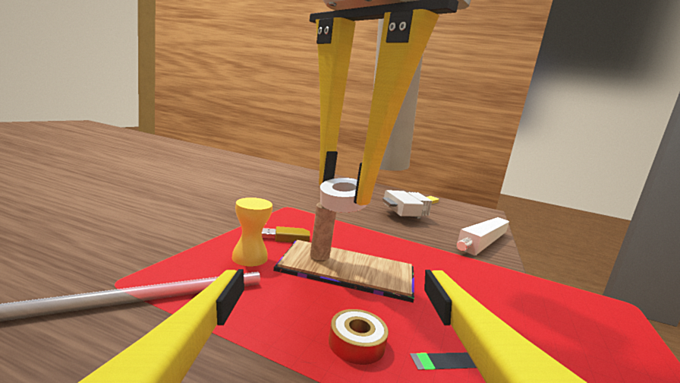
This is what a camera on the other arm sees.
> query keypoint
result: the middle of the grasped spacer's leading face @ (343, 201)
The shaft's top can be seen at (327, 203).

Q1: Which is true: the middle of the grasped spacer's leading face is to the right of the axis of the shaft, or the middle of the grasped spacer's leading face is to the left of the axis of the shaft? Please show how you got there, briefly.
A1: Leading end at (343, 201), shaft at (327, 203)
Gap along the axis ≈ 4.5 mm
Pushed straight on, it lands at (343, 207)
Its miss has a component of 16.4 px to the right
Scale that way ≈ 1.31 px/mm
Offset = 16.4 / 1.31 = 12.5 mm
Answer: Right

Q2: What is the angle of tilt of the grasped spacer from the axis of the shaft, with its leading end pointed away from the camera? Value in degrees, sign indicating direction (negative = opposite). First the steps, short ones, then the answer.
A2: If it were straight, the grasped spacer would be seen about 73° from end-on
It's seen about 65° from end-on
Its back end leans 73 - 65 = 8° nearer to the camera, so its leading end points further from the camera
Answer: 8

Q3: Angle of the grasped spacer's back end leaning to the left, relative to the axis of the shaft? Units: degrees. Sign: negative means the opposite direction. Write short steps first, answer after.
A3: Leading end at (343, 201)
10 mm back along its center line: (344, 189)
If it were straight, that would be at (345, 189)
The difference has a component of 1.6 px to the left
At about 1.34 px/mm, that's 1.6 / 1.34 = 1.2 mm
Its back end leans asin(1.2 / 10) = 7° that way, so its leading end points to the right
Answer: 7

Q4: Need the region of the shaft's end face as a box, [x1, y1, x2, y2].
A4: [319, 201, 334, 206]

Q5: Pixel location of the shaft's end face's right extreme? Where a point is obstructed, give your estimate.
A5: (334, 204)

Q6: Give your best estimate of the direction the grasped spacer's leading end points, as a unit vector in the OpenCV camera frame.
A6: [-0.01, 0.92, 0.40]

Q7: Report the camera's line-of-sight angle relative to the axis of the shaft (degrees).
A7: 73
